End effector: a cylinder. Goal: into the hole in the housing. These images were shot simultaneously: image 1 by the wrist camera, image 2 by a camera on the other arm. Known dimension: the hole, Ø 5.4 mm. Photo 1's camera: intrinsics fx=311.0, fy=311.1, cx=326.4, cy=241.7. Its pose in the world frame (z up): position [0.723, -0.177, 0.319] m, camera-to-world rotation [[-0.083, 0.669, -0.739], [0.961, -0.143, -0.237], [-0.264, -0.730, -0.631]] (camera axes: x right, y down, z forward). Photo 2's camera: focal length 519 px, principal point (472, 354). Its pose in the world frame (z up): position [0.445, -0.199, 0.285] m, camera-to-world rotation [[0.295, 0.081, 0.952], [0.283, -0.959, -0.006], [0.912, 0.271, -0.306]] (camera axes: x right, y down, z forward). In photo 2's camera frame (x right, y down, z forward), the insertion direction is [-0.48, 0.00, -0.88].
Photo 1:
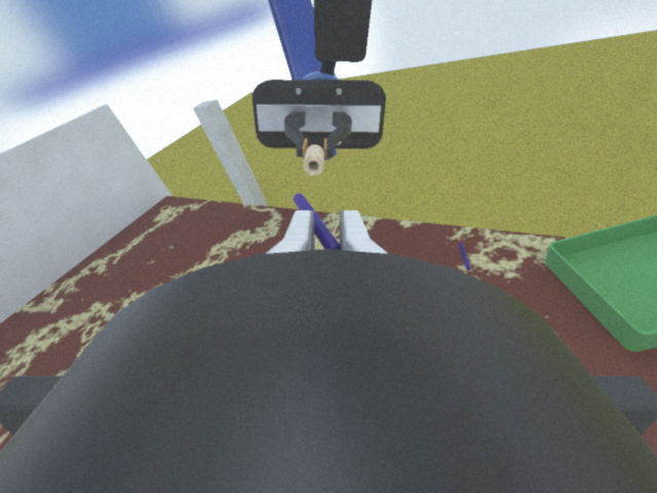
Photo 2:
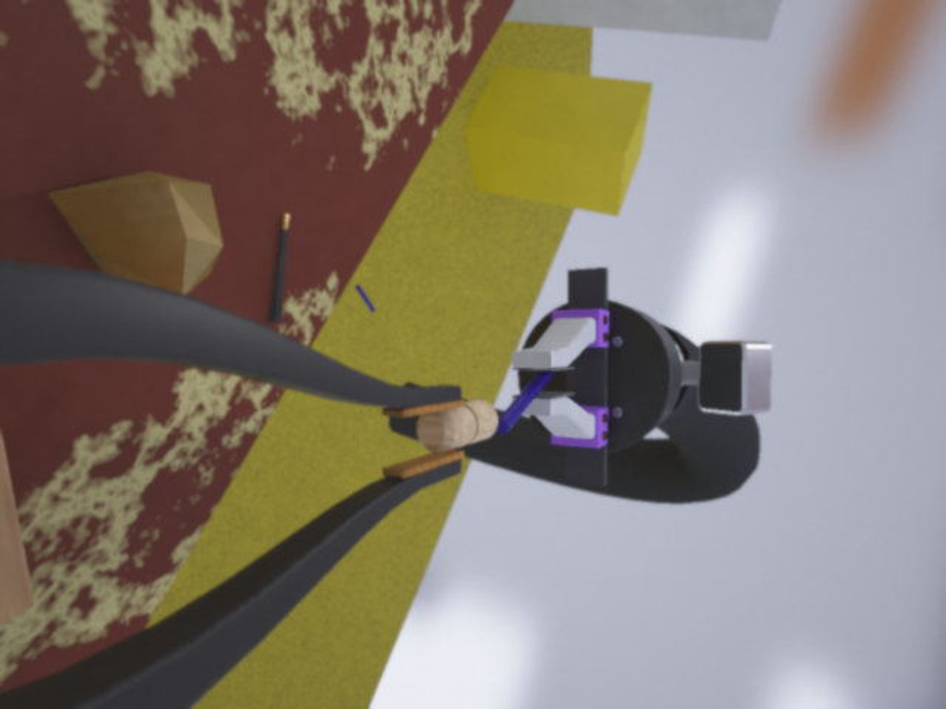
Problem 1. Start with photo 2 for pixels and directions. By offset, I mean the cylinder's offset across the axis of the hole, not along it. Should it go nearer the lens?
Yes

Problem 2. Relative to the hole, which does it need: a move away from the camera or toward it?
toward

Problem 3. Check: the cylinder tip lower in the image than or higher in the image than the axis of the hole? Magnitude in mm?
3.6 mm lower

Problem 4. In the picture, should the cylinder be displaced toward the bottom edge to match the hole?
No

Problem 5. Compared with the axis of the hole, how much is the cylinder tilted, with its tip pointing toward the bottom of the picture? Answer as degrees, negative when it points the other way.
+19

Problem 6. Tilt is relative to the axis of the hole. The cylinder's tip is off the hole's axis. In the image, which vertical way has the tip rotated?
Down
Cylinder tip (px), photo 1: (298, 198)
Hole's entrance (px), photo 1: (313, 165)
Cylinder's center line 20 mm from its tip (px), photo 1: (312, 218)
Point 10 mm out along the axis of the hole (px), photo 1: (312, 172)
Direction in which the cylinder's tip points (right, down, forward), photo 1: [-0.34, -0.50, 0.80]
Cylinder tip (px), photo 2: (500, 426)
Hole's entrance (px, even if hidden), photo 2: (480, 419)
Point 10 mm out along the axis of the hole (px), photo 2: (496, 415)
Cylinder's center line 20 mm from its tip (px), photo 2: (523, 401)
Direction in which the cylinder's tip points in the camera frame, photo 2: [-0.44, 0.34, -0.83]
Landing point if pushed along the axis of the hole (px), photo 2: (458, 438)
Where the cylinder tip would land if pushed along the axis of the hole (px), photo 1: (302, 178)

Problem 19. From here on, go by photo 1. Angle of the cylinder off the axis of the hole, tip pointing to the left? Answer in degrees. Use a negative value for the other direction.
+20
